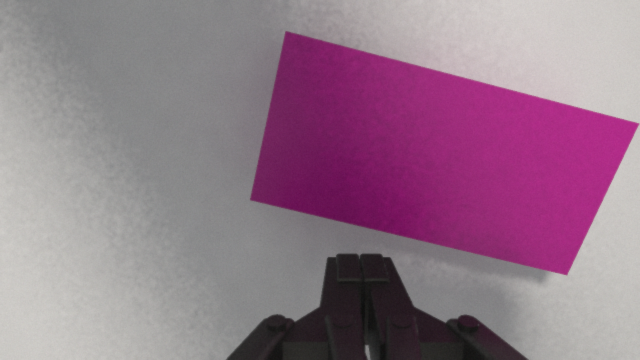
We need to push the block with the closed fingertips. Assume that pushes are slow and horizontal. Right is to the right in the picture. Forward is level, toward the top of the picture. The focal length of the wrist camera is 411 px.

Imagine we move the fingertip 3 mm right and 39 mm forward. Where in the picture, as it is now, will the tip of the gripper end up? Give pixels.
(373, 167)

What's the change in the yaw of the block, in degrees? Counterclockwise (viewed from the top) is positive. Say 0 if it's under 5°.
-24

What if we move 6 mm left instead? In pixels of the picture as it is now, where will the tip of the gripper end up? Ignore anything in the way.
(338, 283)

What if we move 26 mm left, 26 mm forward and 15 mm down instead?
(280, 193)

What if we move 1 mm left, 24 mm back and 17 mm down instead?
(350, 316)

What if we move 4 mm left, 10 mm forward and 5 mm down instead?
(347, 248)
